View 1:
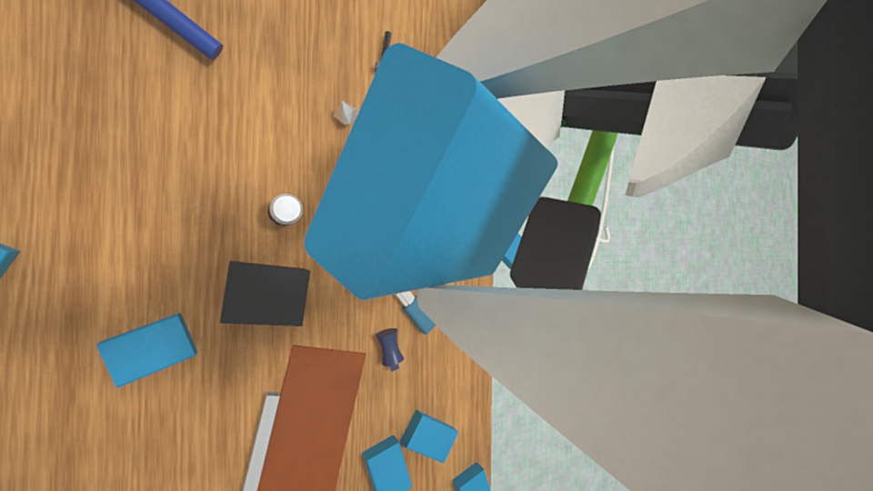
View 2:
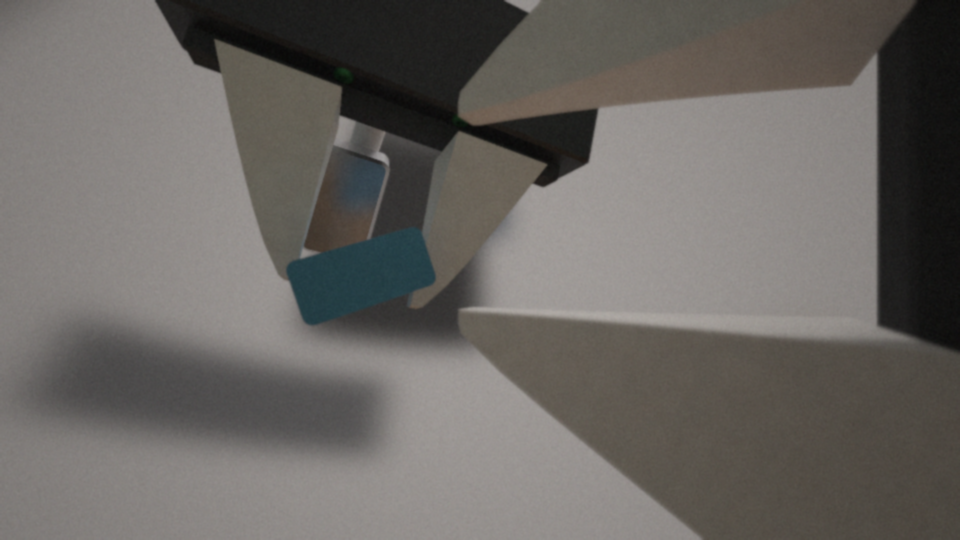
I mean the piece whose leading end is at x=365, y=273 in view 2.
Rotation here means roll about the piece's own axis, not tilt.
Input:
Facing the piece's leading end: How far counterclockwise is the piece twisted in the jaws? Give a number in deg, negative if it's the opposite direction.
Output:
+32
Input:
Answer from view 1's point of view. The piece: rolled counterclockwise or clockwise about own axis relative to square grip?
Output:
clockwise
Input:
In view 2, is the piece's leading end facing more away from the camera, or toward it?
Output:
toward
